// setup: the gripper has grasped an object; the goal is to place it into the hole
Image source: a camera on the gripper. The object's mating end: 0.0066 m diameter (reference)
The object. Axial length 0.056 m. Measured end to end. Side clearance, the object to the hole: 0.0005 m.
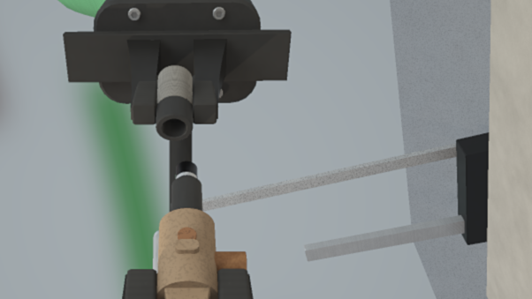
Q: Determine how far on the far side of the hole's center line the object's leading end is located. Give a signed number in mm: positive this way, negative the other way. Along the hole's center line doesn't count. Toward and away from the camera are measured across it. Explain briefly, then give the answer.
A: Tip at (186, 168), hole at (174, 128)
Gap along the axis ≈ 10.0 mm
Pushed straight in, it lands at (186, 145)
Its miss has a component of 16.8 px to the far side
Scale that way ≈ 2.37 px/mm
Offset = 16.8 / 2.37 = 7.1 mm
=> +7.1

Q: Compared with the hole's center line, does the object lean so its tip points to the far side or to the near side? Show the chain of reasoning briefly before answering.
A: If it were straight, the object would be seen about 47° from end-on
It's seen about 44° from end-on
Its rear end leans 47 - 44 = 3° to the near side, so its tip points to the far side
=> Far side

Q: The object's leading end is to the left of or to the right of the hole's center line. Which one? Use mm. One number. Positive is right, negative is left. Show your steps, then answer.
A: Tip at (186, 168), hole at (174, 128)
Gap along the axis ≈ 10.0 mm
Pushed straight in, it lands at (186, 145)
Its miss has a component of 12.2 px right
Scale that way ≈ 3.24 px/mm
Offset = 12.2 / 3.24 = 3.8 mm
=> +3.8

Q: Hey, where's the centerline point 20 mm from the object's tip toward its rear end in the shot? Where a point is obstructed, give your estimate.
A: (186, 218)

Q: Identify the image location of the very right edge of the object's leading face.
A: (197, 168)

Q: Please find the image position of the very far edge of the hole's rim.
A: (174, 137)

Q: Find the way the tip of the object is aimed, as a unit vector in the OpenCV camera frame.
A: [0.00, -0.75, 0.67]

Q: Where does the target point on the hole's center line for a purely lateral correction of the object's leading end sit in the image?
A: (173, 151)

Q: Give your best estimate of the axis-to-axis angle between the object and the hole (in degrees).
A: 3
